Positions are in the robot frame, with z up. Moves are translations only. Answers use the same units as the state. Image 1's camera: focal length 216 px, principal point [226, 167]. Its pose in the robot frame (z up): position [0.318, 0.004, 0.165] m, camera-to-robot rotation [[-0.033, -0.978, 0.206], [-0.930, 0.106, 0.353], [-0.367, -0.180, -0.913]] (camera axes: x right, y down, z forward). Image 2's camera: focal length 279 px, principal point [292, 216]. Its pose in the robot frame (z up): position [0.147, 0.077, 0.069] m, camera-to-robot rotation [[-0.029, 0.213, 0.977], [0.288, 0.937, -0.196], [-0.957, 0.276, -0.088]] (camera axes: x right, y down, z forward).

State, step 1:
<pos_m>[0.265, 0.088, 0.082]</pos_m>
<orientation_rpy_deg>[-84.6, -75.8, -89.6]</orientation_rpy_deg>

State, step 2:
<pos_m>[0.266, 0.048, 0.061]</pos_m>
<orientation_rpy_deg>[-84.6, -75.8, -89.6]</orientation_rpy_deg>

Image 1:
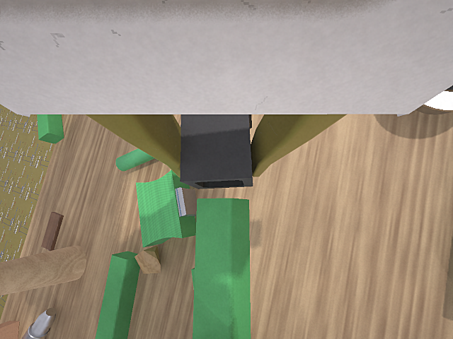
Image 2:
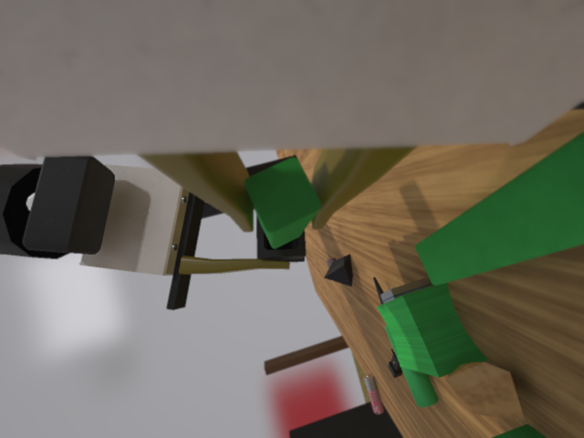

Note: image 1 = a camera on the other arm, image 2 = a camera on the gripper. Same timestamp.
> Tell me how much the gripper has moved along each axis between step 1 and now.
[0.001, -0.040, -0.021]
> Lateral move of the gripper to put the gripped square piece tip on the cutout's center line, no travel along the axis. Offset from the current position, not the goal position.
[0.000, 0.001, 0.000]
